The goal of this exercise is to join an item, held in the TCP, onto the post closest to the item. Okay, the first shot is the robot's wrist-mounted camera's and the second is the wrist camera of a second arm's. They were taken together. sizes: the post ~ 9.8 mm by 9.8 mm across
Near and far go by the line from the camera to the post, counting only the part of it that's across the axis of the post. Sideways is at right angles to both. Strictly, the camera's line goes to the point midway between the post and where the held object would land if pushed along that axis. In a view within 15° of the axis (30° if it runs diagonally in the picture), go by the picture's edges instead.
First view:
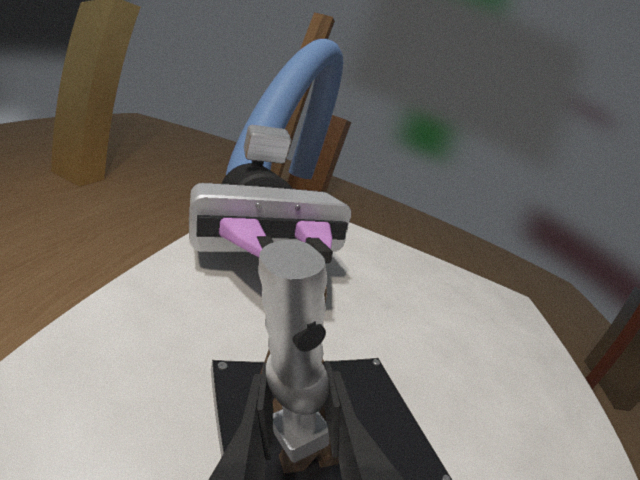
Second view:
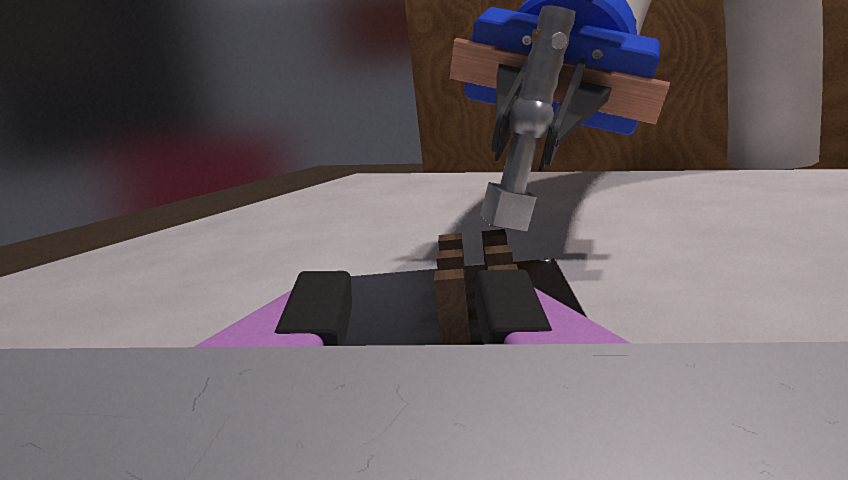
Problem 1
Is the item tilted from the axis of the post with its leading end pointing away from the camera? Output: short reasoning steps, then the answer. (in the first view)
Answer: Leading end at (301, 438)
50 mm back along its center line: (296, 366)
If it were straight, that would be at (350, 359)
The difference has a component of 27.9 px towards the camera
At about 2.5 px/mm, that's 27.9 / 2.5 = 11.2 mm
Its tail end leans asin(11.2 / 50) = 13° that way, so its leading end points away from the camera
Final answer: Yes
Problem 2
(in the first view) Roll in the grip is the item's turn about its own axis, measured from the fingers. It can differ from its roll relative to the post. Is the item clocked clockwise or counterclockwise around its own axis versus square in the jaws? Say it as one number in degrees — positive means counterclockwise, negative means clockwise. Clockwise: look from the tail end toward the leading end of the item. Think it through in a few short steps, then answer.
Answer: Across its leading end, its midline runs from (282, 447) to (318, 429)
Square in the fingers, that would run from (280, 439) to (321, 437)
So it's rolled about 27° counterclockwise
Final answer: 27
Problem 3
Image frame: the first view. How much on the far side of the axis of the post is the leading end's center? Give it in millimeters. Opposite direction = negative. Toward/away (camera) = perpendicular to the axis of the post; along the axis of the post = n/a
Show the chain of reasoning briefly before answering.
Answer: The first view: leading end at (301, 438), post at (307, 440)
The second view: leading end at (503, 223), post at (493, 232)
Let g be the gap along the axis, d the offset away from the first view's camera, and s the offset to the right in the first view
s ≈ -2.7 mm
In the first view it looks -0.7 mm out along the axis: 0.53 g + 0.85 d + 0.02 s = -0.7
In the second view it looks 3.6 mm out along the axis: 0.97 g - 0.19 d + 0.18 s = 3.6
Solving: g = 3.6 mm, d = -3.0 mm
Final answer: -3.0
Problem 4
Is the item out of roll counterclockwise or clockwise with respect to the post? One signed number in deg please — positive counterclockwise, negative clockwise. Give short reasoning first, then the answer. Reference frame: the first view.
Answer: Across its leading end, its midline runs from (282, 447) to (318, 429)
Matched to the post, that would run from (280, 443) to (320, 433)
So it's rolled about 14° counterclockwise
Final answer: 14
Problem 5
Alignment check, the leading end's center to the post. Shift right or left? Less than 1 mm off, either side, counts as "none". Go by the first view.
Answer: Right
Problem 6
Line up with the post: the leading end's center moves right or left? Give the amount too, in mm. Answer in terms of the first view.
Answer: 2.7 mm right
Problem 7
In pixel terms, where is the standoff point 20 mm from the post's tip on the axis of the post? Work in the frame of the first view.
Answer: (324, 417)
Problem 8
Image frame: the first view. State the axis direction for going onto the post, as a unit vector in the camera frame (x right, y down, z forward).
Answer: [-0.32, 0.87, 0.38]
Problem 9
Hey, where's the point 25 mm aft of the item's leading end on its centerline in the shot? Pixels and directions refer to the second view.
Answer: (518, 164)
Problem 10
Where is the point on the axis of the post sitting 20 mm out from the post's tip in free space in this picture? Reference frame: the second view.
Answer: (490, 185)
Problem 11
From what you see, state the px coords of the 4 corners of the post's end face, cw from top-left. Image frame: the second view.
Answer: (481, 231), (504, 228), (506, 234), (482, 237)
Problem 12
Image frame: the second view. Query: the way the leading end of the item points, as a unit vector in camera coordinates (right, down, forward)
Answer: [-0.21, 0.94, 0.27]
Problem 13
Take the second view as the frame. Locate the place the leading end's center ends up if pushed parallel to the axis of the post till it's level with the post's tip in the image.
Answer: (503, 231)
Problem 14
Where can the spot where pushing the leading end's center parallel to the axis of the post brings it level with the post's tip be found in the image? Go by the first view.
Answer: (298, 442)
